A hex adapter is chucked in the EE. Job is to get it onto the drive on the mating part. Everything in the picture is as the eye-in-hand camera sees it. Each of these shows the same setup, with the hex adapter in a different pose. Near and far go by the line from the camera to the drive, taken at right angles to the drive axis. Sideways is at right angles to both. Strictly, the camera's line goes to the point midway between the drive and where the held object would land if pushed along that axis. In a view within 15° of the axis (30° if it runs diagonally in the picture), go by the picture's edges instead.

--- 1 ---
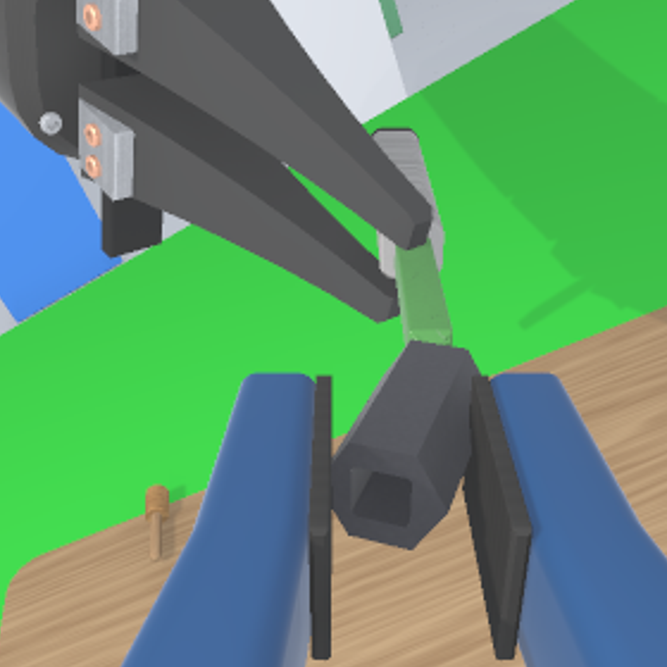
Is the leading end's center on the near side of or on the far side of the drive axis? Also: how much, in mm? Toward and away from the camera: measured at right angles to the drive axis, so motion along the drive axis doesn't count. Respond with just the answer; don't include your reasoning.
1.6 mm to the near side
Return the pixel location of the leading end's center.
(437, 386)

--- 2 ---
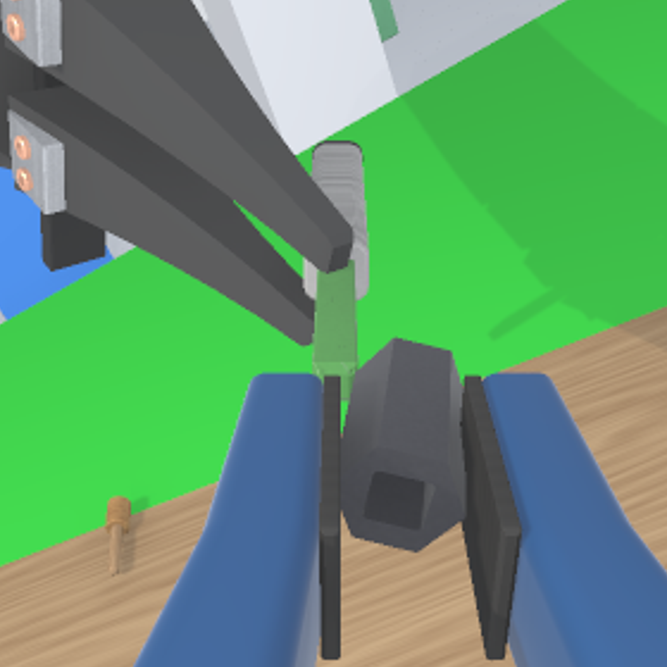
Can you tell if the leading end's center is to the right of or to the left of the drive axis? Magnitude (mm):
10.2 mm right
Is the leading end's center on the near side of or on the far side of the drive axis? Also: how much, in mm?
2.2 mm to the near side
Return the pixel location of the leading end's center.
(410, 384)

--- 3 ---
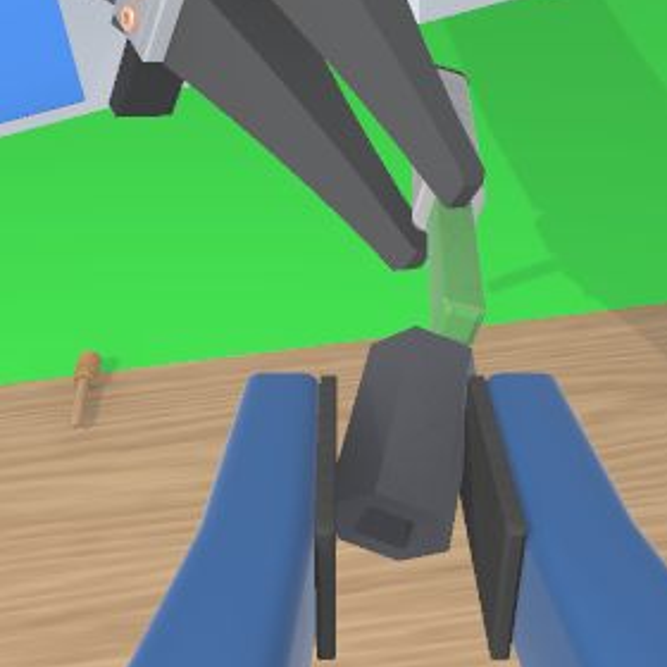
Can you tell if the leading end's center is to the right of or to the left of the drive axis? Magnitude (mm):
4.7 mm left
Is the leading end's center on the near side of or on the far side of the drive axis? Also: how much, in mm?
2.2 mm to the near side
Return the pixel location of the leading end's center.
(425, 363)

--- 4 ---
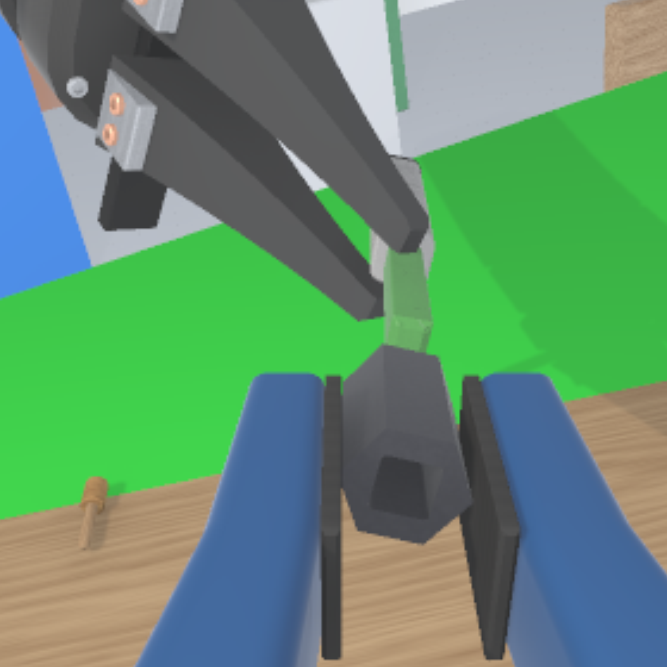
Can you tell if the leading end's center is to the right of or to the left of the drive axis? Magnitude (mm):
2.0 mm left
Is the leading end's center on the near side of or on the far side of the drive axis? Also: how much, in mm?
0.8 mm to the near side
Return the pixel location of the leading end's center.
(398, 393)

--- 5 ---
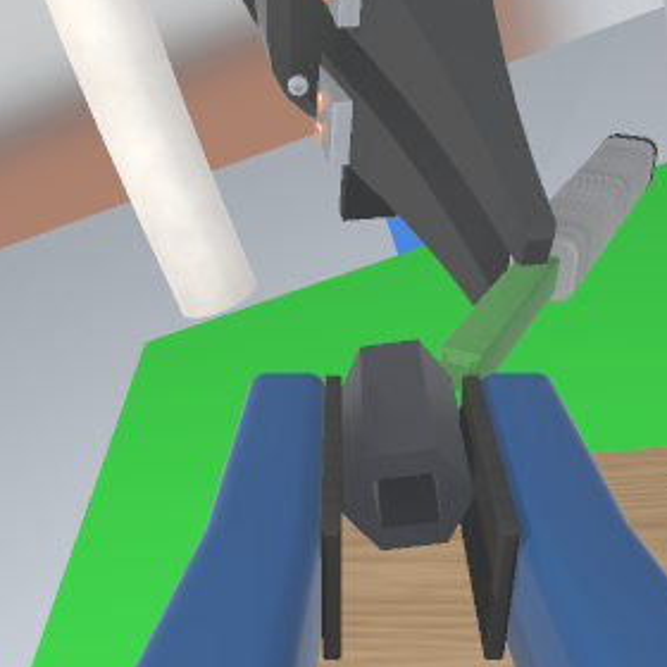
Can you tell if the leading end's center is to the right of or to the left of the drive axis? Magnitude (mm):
5.3 mm left
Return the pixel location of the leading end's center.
(395, 384)

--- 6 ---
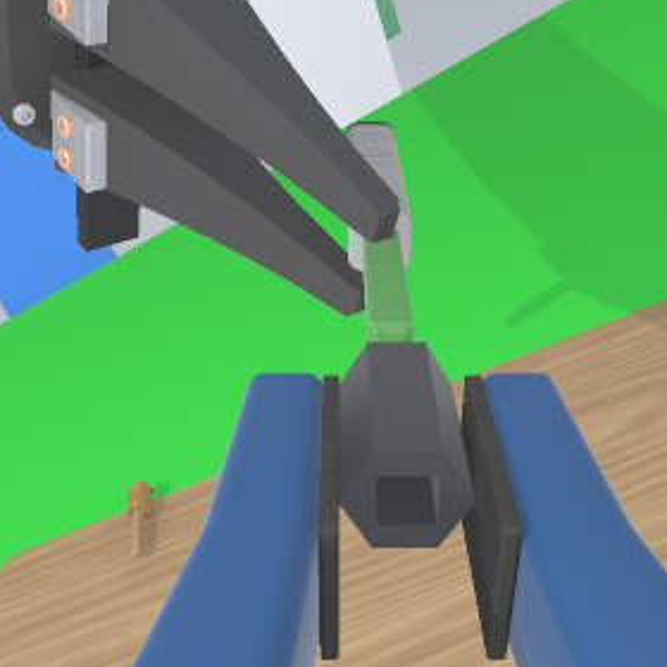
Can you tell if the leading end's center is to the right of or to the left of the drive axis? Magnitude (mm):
0.0 mm
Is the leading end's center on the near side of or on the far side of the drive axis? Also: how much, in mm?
0.0 mm
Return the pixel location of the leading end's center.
(394, 384)

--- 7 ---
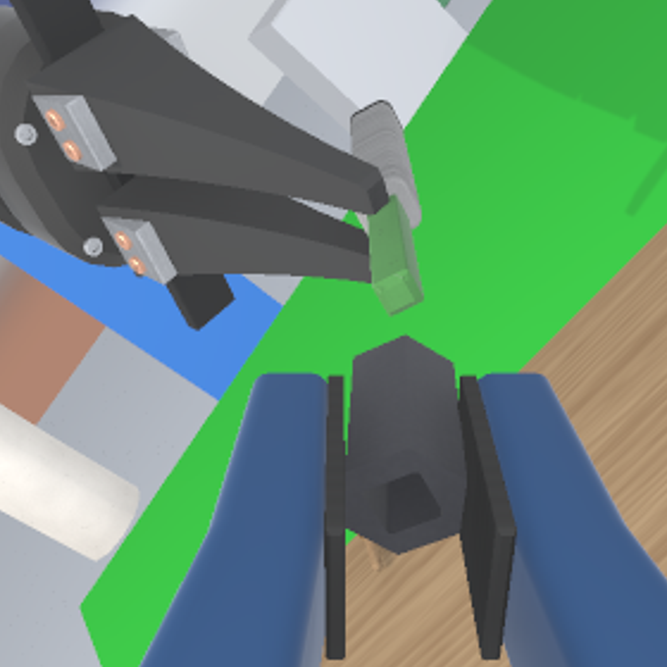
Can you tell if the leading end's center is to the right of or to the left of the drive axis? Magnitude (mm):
1.2 mm left
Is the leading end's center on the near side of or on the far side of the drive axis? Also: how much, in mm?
0.8 mm to the far side
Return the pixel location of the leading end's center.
(401, 382)

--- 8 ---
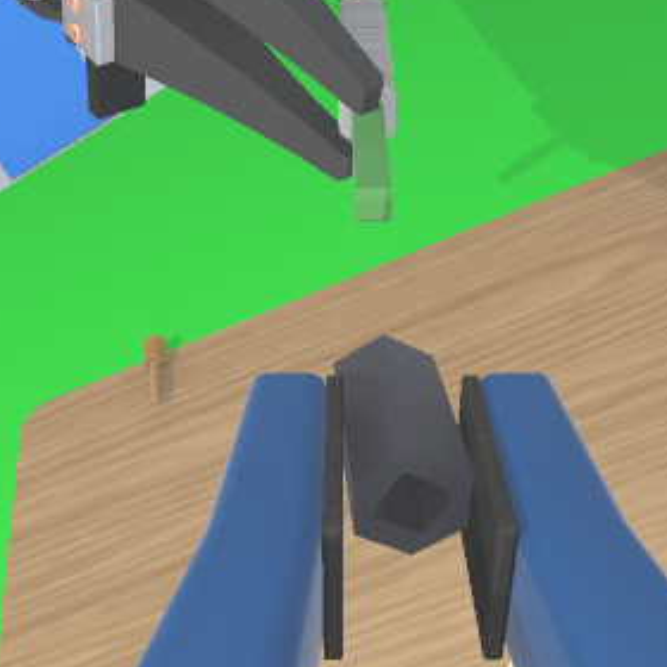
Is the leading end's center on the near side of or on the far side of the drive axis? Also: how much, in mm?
2.1 mm to the far side
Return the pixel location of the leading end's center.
(383, 382)
